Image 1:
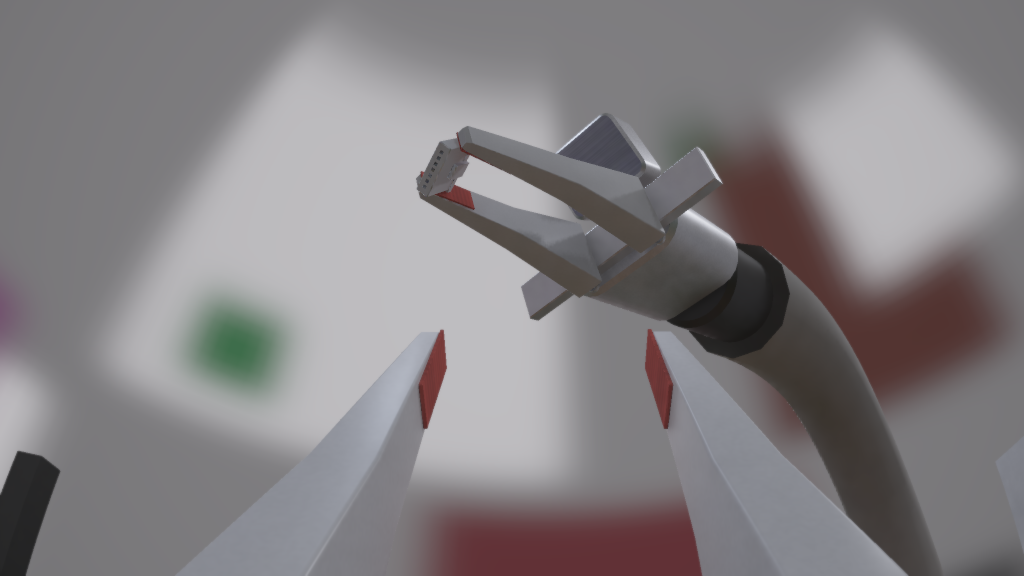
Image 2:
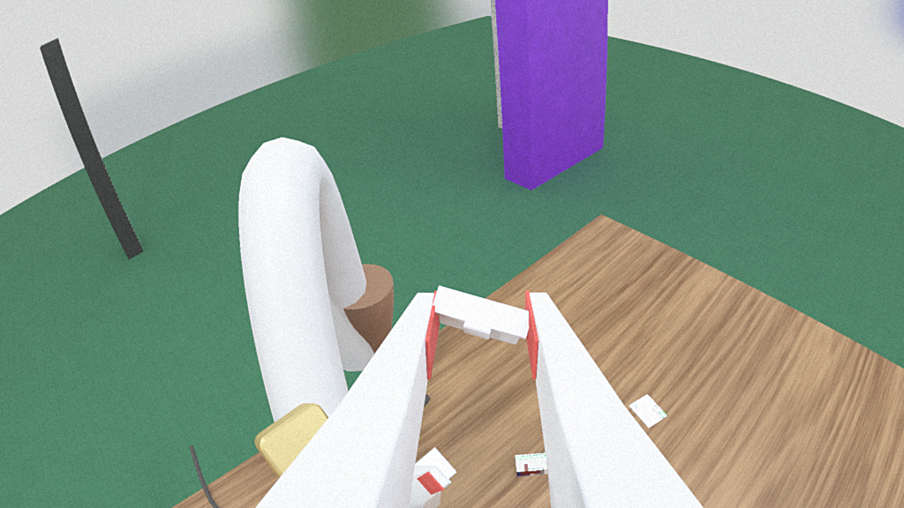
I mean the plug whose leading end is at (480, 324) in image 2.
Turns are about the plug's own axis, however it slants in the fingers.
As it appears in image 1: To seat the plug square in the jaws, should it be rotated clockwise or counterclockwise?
clockwise
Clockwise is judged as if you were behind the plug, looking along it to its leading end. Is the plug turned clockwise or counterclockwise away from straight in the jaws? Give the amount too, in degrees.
clockwise, 16°
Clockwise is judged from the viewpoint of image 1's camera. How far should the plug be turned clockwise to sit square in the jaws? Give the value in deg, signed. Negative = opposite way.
16
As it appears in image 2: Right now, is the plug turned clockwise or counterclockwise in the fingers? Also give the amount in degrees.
clockwise, 16°
